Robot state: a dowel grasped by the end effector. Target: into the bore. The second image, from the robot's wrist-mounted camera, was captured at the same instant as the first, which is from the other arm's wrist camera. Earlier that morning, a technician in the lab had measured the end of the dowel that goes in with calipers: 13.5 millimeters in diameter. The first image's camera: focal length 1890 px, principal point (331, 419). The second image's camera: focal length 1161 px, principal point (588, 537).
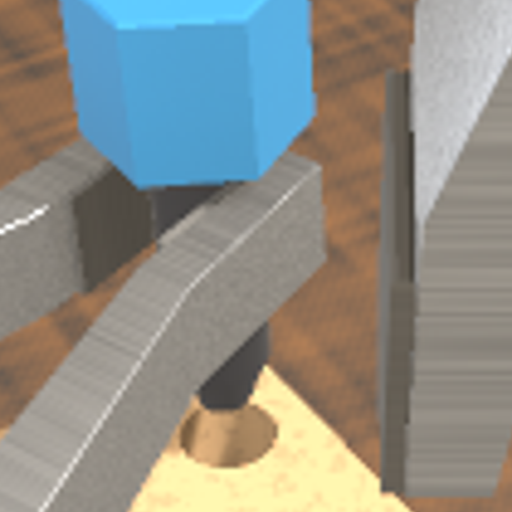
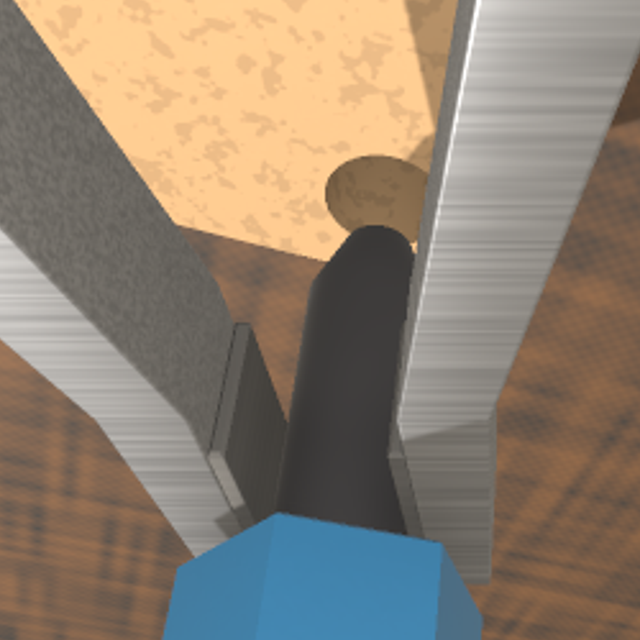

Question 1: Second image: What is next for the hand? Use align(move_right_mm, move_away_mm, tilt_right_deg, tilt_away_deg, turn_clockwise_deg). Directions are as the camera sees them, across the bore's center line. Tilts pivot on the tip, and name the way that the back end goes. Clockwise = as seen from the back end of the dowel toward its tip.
align(0.0, -0.1, 0, 0, 0)
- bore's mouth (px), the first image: (228, 434)
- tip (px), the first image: (224, 394)
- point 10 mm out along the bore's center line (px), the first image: (223, 380)
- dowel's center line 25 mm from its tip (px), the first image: (209, 247)
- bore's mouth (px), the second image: (385, 202)
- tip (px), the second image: (379, 249)
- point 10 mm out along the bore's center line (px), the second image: (377, 266)
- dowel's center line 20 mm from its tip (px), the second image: (361, 390)
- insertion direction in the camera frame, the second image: [0.00, -0.86, 0.51]
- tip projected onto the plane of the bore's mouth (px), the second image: (385, 202)
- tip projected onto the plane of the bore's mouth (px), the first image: (228, 433)
